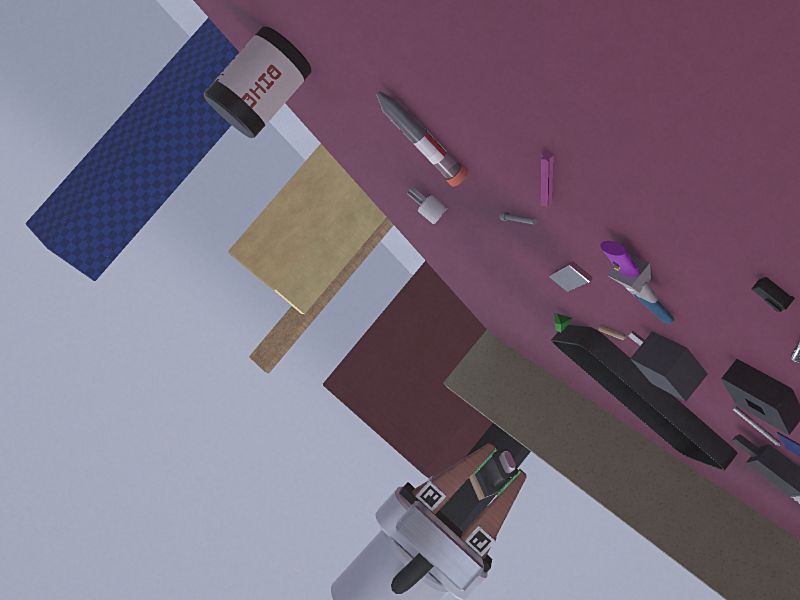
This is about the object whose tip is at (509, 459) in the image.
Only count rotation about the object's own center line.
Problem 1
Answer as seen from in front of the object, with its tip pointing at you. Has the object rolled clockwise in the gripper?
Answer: Yes
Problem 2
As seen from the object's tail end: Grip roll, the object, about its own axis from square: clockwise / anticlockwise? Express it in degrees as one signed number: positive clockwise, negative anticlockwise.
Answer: -27
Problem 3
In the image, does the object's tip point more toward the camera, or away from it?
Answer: Toward
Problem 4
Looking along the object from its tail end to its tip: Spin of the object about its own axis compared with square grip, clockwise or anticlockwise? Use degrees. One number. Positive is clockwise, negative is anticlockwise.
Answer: -27
